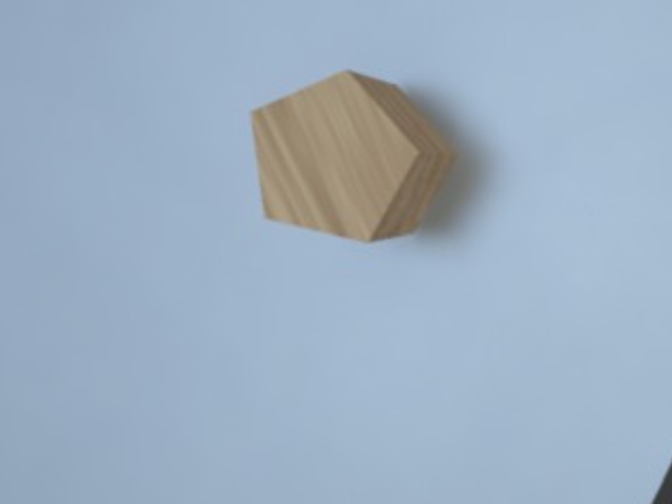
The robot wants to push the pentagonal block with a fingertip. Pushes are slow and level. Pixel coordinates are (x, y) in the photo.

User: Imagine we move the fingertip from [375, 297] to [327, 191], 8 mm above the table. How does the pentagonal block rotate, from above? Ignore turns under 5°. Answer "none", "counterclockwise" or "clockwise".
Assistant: clockwise
